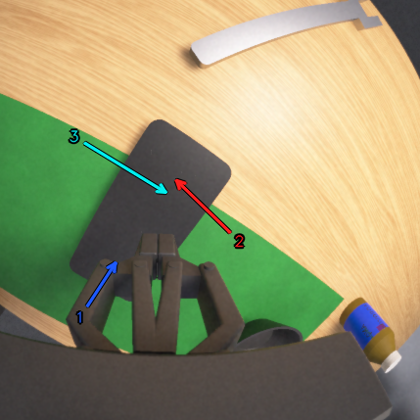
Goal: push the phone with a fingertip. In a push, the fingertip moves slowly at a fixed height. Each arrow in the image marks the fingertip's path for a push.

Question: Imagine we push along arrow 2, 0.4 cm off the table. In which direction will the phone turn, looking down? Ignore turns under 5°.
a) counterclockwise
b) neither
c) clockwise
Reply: a
